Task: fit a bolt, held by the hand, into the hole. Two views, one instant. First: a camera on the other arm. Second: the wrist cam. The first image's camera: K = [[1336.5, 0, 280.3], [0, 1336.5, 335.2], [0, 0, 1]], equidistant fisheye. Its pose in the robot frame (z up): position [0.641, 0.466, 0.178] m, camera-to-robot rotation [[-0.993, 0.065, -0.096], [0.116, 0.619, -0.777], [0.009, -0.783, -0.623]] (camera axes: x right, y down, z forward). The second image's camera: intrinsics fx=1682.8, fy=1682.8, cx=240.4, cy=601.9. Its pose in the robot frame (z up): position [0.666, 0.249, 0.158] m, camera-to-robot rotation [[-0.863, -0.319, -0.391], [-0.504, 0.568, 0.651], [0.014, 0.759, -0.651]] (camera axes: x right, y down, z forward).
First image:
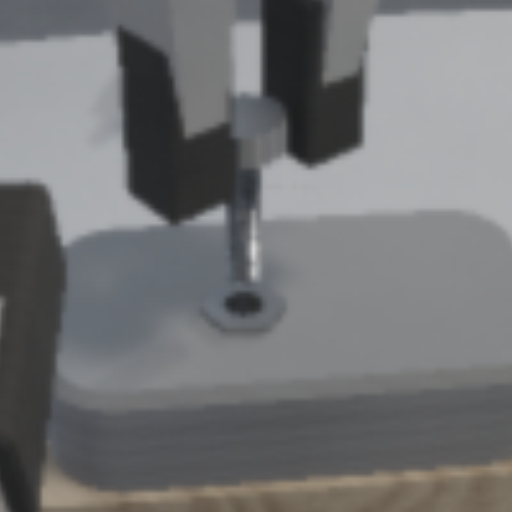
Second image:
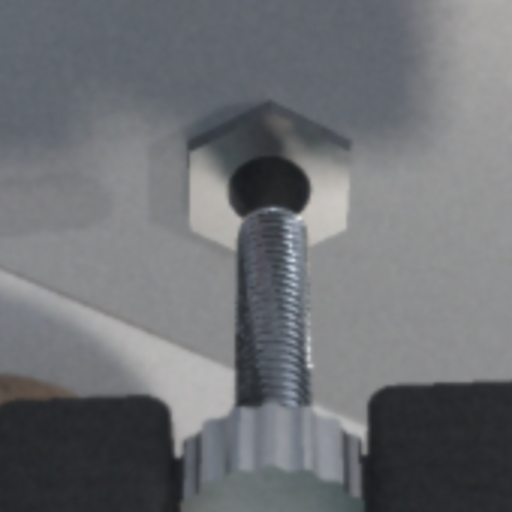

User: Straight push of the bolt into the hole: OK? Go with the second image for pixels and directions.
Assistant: Yes. It's lined up and straight, so guide it straight in.
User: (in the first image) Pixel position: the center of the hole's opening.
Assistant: x=243, y=303
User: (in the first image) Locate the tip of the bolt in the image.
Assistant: x=244, y=277
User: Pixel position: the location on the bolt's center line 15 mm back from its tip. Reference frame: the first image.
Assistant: x=243, y=192
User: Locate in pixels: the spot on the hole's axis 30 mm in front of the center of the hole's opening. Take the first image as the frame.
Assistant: x=242, y=126
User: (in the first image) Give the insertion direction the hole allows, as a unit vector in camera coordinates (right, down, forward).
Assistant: [-0.01, 0.78, 0.62]
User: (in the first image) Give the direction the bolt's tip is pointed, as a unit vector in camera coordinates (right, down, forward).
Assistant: [-0.01, 0.76, 0.65]
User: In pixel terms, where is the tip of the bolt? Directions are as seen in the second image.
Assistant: x=272, y=234
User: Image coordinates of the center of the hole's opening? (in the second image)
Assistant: x=269, y=191
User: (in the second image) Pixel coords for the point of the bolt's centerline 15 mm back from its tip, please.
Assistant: x=272, y=386
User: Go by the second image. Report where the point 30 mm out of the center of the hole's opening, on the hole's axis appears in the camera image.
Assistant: x=281, y=496
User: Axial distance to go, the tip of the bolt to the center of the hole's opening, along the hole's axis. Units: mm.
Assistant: 5 mm
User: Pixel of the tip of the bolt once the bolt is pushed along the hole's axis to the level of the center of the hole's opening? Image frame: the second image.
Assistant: x=271, y=192
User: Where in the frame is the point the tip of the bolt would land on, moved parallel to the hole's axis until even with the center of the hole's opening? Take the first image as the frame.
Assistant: x=244, y=303
